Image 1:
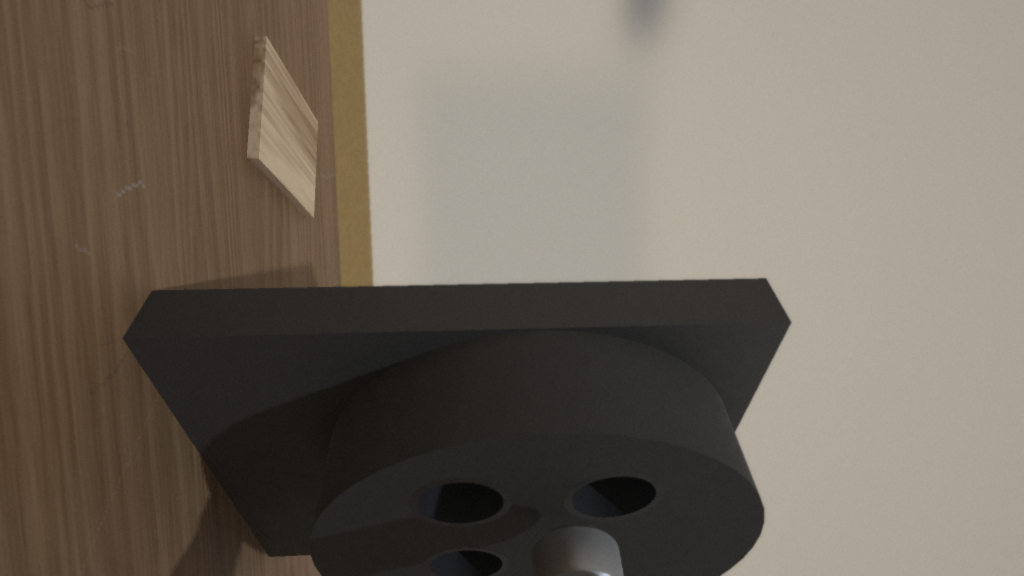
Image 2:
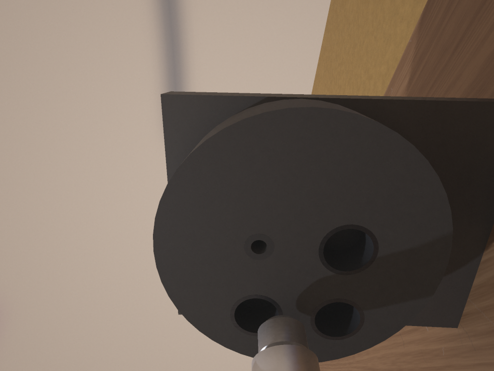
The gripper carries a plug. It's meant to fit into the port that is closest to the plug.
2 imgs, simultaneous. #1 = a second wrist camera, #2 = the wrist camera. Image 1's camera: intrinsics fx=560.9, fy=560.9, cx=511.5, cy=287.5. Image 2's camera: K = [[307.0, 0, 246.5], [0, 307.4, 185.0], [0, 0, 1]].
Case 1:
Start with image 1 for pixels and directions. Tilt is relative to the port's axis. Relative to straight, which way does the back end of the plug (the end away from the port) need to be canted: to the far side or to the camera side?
Far side
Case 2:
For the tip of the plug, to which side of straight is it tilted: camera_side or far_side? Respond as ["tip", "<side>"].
["tip", "far_side"]
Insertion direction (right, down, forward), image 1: [-0.05, -0.68, 0.73]
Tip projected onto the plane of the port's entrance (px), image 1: (569, 506)
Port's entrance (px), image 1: (613, 497)
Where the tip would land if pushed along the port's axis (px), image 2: (279, 310)
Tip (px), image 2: (280, 325)
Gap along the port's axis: 7 mm
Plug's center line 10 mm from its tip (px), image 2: (283, 351)
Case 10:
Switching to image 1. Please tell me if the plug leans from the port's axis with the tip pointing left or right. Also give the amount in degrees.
Right, 0.8°
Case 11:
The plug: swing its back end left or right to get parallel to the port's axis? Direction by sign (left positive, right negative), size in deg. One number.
-0.8
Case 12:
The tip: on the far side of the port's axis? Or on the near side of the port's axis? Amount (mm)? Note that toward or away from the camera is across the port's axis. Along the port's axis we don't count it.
Far side, 1 mm
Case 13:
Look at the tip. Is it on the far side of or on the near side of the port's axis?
Far side
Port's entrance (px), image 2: (256, 316)
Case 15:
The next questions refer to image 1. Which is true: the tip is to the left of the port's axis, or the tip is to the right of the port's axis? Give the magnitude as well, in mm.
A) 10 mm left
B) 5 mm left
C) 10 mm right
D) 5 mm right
A
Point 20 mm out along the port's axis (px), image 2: (255, 360)
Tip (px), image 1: (573, 541)
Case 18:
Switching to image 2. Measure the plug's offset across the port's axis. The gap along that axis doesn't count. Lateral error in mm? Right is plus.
9 mm
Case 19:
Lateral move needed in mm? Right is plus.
-9 mm
